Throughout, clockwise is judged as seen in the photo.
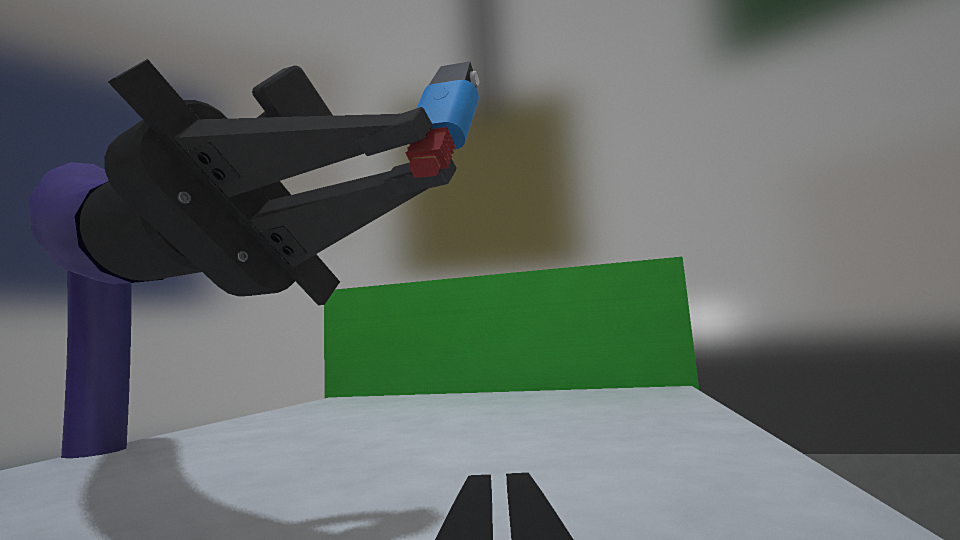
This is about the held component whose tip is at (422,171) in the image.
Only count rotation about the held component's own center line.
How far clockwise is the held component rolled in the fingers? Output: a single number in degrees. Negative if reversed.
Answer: 12

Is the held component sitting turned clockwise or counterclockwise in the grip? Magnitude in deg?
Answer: 12° clockwise
